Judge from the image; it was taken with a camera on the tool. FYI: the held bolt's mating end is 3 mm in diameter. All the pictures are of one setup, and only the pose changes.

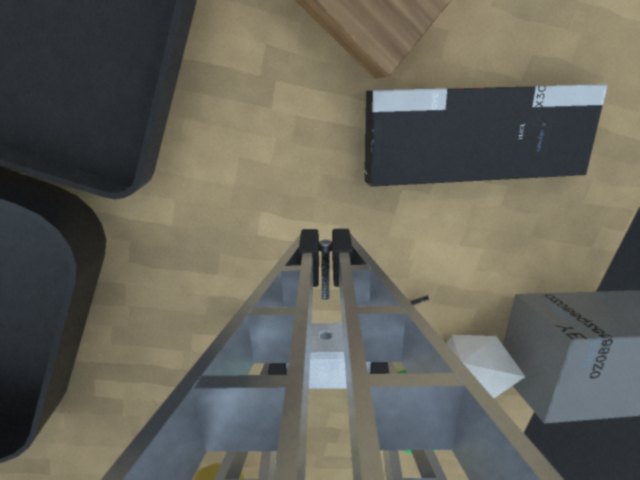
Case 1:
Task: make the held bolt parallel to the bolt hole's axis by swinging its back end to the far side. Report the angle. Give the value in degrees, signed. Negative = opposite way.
1.0

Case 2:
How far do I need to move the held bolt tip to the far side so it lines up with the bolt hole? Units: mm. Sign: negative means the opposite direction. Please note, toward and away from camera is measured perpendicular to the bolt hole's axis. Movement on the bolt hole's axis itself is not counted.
3
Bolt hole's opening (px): (325, 334)

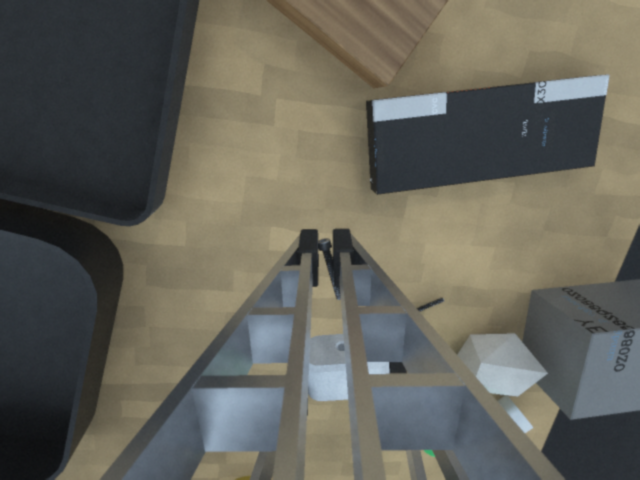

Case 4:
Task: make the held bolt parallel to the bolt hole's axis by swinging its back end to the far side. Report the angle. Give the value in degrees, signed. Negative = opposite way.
-3.8

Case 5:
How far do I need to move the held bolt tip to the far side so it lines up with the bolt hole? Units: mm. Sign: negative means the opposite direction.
4
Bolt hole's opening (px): (342, 345)

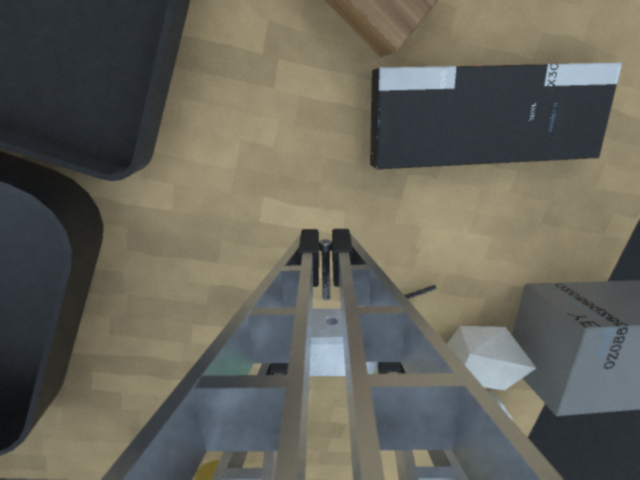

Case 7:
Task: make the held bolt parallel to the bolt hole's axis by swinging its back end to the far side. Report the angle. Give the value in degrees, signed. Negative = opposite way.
0.0

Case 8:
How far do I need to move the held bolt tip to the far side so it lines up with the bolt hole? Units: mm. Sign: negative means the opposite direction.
1
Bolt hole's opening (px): (331, 319)

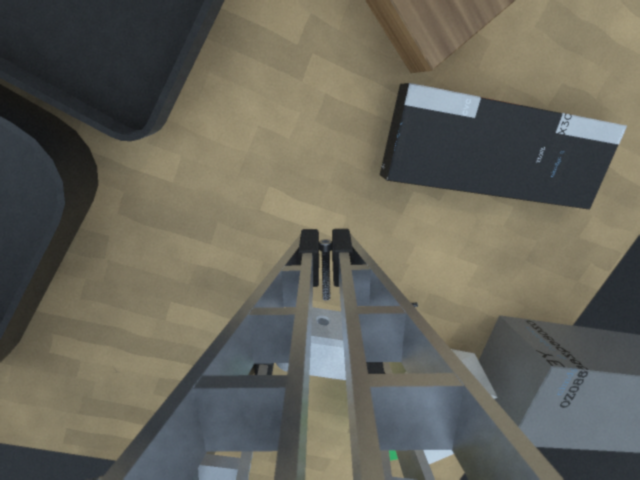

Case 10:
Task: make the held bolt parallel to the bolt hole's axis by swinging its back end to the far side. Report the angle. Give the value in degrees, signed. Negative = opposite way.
1.7

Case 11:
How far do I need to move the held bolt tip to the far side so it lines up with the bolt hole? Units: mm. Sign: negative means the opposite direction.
1
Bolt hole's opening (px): (323, 320)

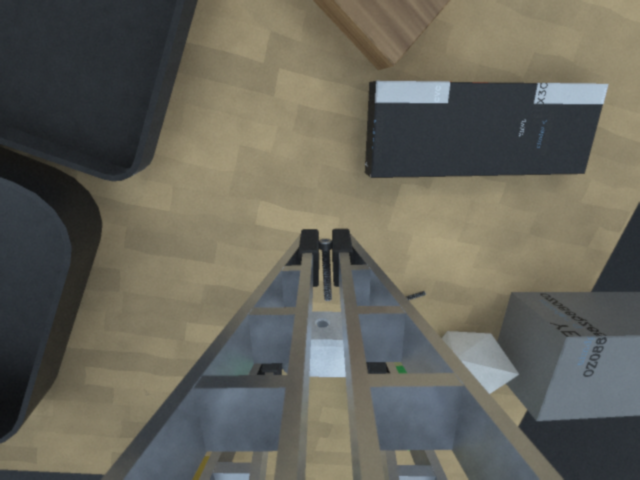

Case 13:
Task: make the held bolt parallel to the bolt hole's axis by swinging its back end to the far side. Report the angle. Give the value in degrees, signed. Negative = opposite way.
-2.7

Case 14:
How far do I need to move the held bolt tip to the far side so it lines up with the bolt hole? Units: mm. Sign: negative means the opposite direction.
6
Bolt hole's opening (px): (322, 322)

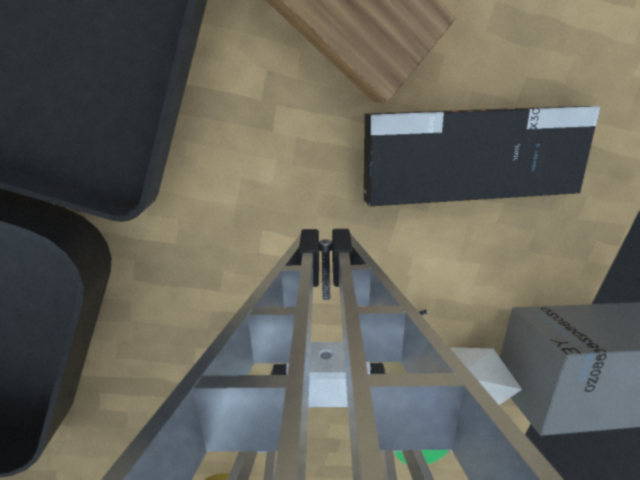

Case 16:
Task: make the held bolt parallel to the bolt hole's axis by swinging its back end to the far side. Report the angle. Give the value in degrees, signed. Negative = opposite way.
0.0

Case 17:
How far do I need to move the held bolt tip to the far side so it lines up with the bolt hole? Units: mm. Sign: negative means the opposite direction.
4
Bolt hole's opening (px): (325, 354)

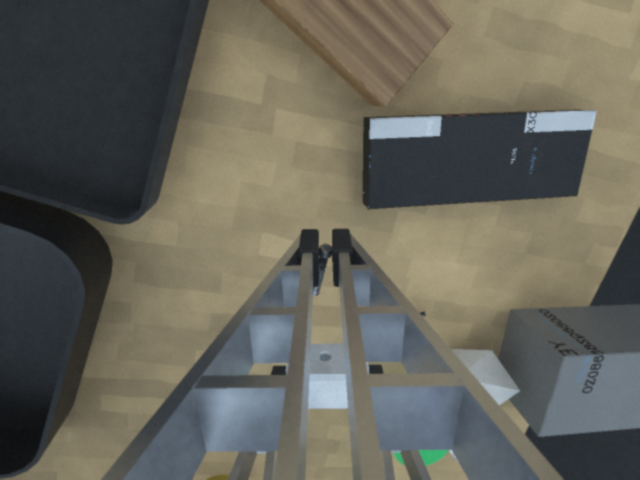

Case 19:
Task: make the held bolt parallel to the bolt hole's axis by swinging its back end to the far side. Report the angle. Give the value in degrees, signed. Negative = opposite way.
15.0

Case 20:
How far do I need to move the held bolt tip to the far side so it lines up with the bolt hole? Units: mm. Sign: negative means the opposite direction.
0
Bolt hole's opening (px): (324, 355)

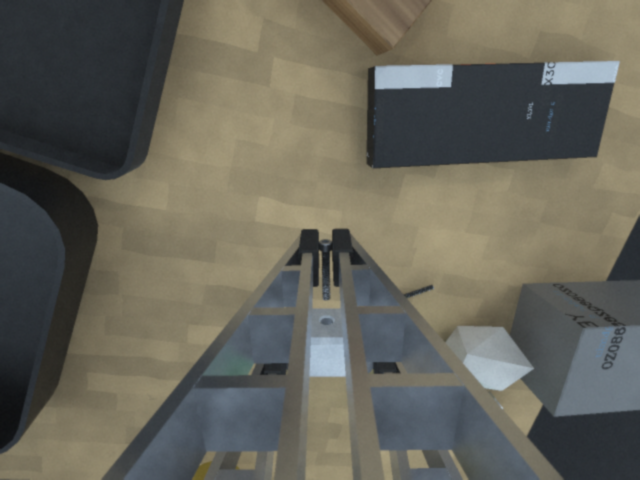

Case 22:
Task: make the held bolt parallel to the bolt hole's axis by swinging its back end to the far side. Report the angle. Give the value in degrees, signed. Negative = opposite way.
0.0

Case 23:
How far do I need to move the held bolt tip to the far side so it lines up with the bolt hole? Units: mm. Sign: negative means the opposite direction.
0
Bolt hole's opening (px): (326, 320)
